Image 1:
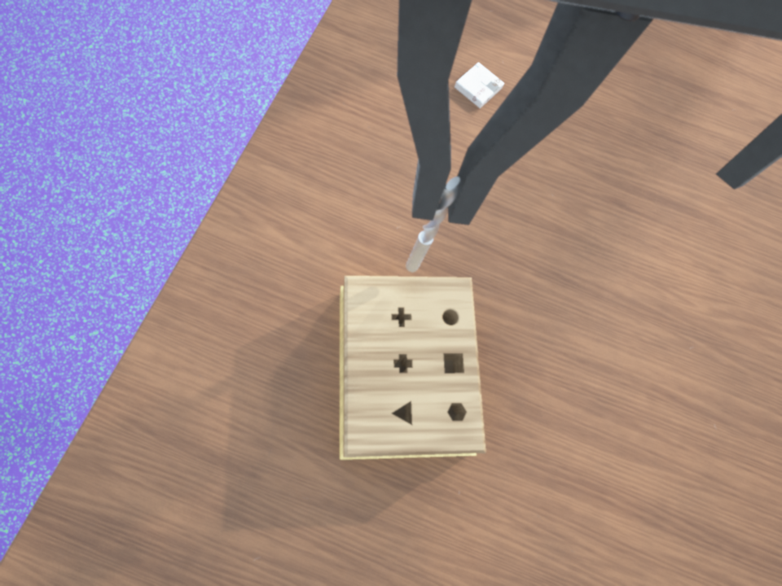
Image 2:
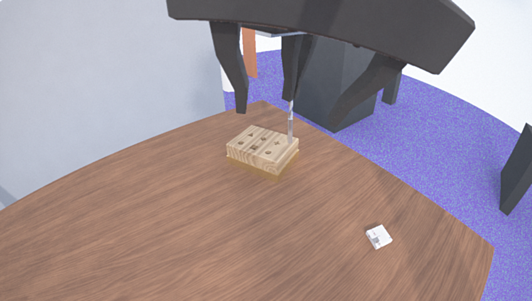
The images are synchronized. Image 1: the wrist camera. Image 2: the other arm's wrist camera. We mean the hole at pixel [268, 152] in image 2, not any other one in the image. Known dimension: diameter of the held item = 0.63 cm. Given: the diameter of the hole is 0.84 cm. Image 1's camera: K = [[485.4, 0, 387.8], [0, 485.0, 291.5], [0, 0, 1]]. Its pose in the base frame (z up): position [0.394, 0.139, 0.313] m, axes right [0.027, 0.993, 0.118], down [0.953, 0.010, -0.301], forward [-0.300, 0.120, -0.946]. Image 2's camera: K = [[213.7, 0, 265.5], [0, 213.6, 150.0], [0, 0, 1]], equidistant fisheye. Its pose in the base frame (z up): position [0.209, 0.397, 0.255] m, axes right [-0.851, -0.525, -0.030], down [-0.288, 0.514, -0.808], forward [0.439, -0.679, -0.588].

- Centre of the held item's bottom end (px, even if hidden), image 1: (411,266)
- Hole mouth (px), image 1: (450,317)
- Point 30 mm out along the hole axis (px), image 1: (466,300)
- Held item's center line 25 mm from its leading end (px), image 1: (421,247)
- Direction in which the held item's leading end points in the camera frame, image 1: [-0.12, 0.28, 0.95]
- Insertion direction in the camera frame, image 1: [-0.12, 0.30, 0.95]
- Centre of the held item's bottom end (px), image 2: (290,142)
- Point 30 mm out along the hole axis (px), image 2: (267,133)
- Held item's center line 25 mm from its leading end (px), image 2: (290,126)
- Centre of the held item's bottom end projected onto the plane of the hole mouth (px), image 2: (289,149)
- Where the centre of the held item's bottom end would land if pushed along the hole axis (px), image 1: (408,273)
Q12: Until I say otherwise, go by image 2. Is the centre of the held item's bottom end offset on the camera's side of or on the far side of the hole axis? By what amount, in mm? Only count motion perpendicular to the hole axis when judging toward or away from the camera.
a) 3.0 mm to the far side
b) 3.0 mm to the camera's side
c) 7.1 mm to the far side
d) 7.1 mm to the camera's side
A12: c
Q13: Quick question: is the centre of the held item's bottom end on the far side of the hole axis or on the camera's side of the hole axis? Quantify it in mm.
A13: 7.1 mm to the far side
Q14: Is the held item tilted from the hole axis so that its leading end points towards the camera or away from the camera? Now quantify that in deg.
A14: 1 degree towards
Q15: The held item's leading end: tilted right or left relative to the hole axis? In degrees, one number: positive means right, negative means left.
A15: +1
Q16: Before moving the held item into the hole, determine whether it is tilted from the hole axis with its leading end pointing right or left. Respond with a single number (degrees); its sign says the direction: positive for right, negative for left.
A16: +1
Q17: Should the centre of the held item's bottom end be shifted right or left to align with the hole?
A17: Left
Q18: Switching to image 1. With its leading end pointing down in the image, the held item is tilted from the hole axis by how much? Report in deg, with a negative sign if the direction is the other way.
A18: -1
